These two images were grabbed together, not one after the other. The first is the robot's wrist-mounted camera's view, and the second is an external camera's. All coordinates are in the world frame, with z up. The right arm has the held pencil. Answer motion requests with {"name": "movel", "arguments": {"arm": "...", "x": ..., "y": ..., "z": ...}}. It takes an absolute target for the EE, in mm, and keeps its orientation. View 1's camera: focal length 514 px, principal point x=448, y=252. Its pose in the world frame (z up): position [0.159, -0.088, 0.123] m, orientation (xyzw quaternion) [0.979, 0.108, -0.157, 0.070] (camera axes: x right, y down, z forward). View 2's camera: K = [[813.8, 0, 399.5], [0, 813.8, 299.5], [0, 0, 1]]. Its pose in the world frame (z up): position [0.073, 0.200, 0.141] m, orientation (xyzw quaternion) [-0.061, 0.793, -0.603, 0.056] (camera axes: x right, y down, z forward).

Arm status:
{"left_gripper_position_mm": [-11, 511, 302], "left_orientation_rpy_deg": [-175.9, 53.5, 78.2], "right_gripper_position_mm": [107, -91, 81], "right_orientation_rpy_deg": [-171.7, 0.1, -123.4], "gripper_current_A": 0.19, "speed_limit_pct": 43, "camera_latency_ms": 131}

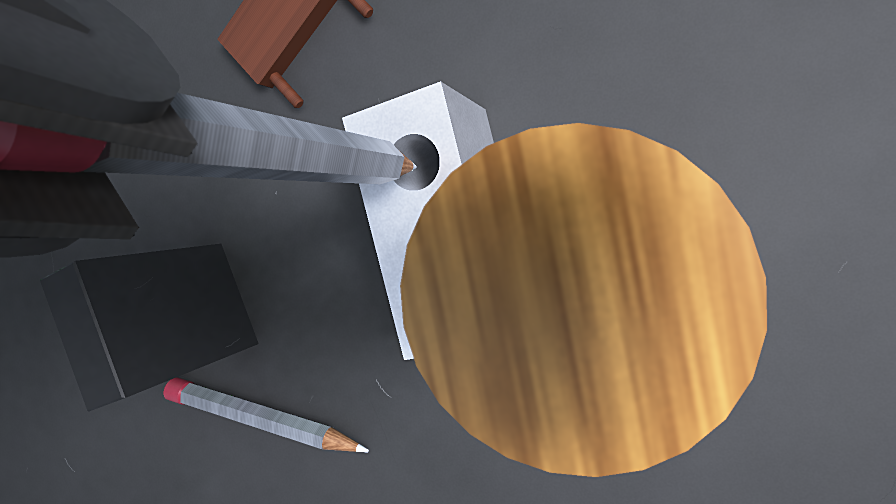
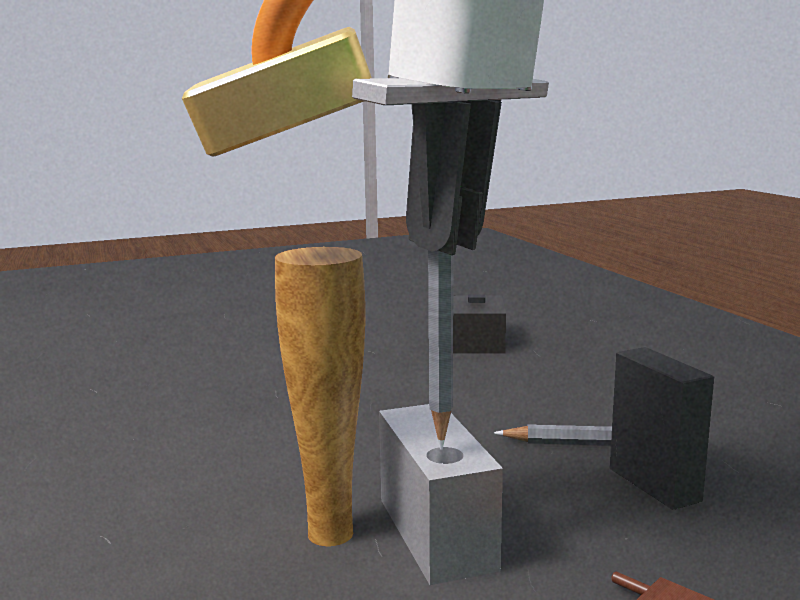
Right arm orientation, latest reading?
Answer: [-171.7, 0.1, -123.4]
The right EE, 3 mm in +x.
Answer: {"name": "movel", "arguments": {"arm": "right", "x": 110, "y": -91, "z": 81}}
